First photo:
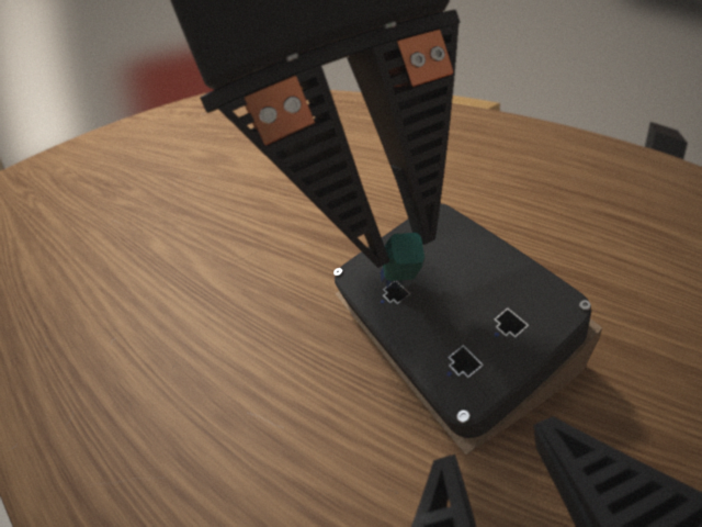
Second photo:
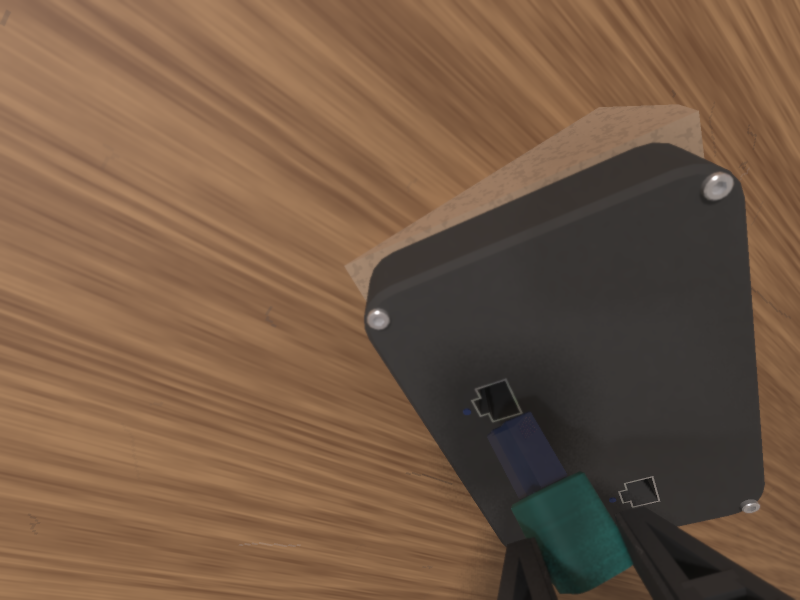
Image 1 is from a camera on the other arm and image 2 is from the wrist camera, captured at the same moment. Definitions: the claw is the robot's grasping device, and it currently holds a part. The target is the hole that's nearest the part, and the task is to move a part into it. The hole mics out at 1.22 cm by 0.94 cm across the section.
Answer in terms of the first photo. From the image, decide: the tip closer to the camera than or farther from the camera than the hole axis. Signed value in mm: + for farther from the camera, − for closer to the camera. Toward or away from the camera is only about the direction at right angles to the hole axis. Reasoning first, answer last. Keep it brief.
The first photo: tip at [392, 276], hole at [396, 291]
The second photo: tip at [509, 424], hole at [499, 401]
Let g be the gap along the axis, d the offset away from the first photo's camera, and s the offset to the right in the first photo
s ≈ 1.0 mm
In the first photo it looks 7.3 mm out along the axis: 0.67 g + 0.74 d = 7.3
In the second photo it looks 5.5 mm out along the axis: 0.73 g - 0.69 d + 0.06 s = 5.5
Solving: g = 9.0 mm, d = 1.7 mm
Answer: 1.7
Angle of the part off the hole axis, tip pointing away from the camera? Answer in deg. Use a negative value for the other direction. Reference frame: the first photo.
30
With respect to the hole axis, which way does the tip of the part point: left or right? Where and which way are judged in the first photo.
Left
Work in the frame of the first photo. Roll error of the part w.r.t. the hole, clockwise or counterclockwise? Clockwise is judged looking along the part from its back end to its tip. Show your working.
Across its tip, its midline runs from [383, 277] to [400, 276]
Matched to the hole, that would run from [384, 281] to [399, 272]
So it's rolled about 27° clockwise
Answer: Clockwise
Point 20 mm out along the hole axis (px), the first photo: [383, 264]
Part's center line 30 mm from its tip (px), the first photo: [406, 250]
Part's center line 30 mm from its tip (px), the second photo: [586, 563]
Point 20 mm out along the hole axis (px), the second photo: [515, 469]
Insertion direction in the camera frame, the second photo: [0.02, -0.54, 0.84]
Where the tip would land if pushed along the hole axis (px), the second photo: [502, 396]
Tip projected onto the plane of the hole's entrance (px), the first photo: [397, 288]
